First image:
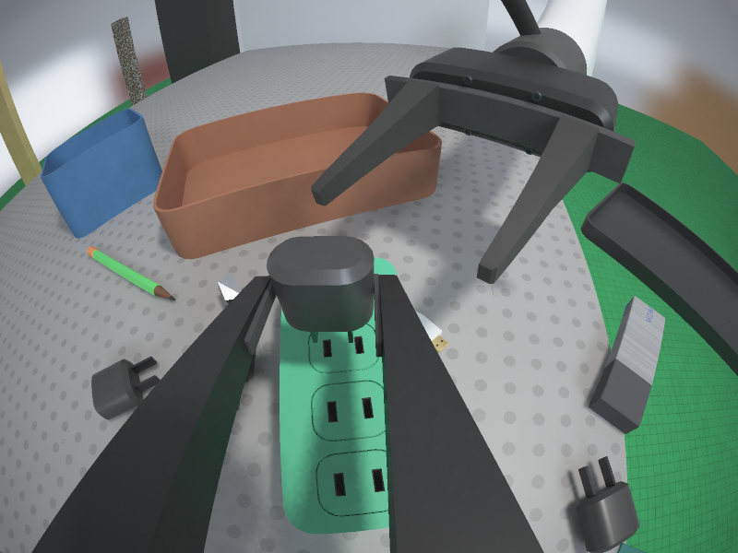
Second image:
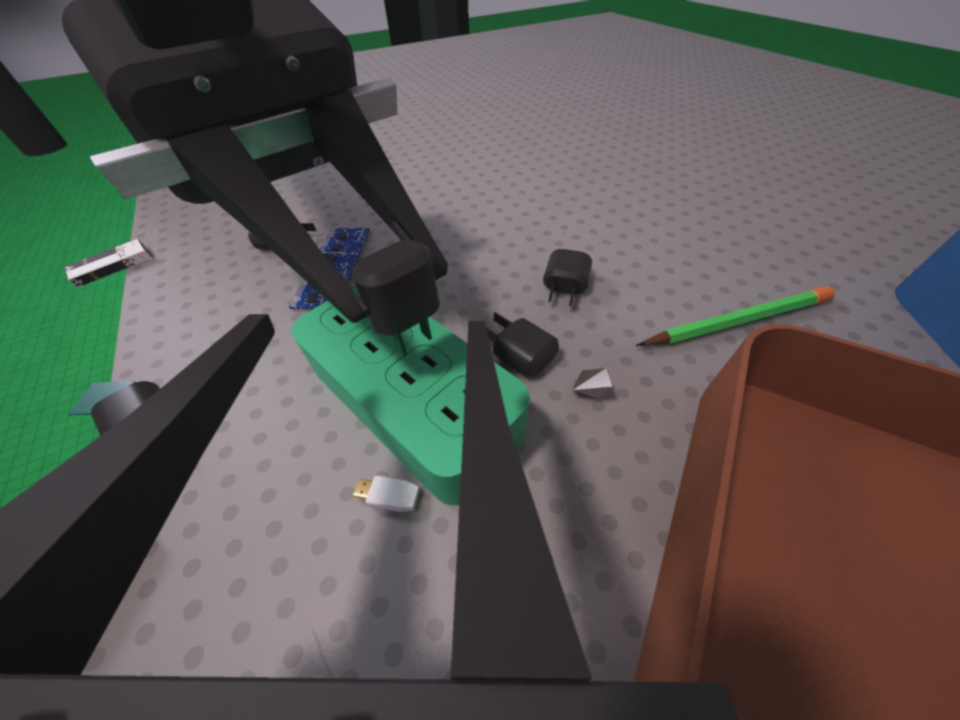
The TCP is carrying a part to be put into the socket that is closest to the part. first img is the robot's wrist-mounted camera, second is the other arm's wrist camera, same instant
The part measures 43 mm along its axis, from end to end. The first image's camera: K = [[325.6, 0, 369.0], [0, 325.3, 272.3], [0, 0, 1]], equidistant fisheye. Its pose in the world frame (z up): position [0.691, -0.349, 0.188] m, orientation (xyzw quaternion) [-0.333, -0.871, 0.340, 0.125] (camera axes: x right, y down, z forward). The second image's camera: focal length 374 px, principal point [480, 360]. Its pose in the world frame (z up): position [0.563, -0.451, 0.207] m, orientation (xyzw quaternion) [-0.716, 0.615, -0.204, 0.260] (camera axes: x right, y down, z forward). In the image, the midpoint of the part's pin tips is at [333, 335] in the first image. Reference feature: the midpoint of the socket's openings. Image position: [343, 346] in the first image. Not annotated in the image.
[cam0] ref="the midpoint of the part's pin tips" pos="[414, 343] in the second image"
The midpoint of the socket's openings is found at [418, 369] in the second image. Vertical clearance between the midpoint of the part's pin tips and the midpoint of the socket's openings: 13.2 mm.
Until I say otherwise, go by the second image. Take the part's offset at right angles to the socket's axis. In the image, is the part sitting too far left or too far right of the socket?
Right

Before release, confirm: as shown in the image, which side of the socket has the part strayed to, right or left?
Right

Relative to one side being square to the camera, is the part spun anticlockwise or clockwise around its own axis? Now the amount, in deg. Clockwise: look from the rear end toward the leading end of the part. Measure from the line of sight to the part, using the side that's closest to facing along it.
Anticlockwise, 22 degrees

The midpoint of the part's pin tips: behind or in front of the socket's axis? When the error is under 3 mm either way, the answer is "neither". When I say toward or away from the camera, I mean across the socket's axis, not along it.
Behind

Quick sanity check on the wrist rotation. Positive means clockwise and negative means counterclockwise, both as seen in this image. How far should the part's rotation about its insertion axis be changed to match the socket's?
-7°

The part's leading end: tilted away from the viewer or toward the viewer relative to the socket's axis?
Toward
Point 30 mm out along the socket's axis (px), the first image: [336, 300]
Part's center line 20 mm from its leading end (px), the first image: [327, 304]
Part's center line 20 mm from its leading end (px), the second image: [404, 308]
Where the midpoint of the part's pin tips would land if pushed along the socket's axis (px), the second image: [419, 362]
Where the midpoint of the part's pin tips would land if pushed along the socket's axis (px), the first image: [336, 353]

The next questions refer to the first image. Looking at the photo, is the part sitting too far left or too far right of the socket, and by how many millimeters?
Too far left, 2.9 mm
